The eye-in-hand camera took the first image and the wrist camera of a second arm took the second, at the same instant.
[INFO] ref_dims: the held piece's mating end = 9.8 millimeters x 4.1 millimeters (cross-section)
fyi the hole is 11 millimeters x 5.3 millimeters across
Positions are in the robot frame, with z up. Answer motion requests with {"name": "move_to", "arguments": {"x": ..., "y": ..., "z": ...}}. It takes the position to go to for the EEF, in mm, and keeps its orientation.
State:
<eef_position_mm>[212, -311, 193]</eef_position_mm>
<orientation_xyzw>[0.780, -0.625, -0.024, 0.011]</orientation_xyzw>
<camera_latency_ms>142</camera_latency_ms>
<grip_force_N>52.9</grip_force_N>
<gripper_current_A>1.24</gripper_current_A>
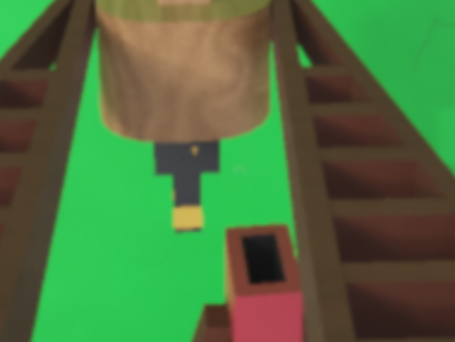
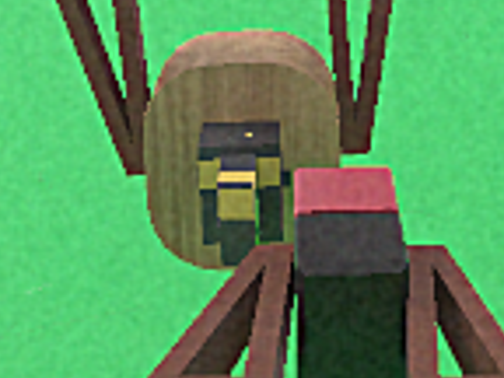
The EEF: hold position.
{"name": "move_to", "arguments": {"x": 212, "y": -311, "z": 193}}
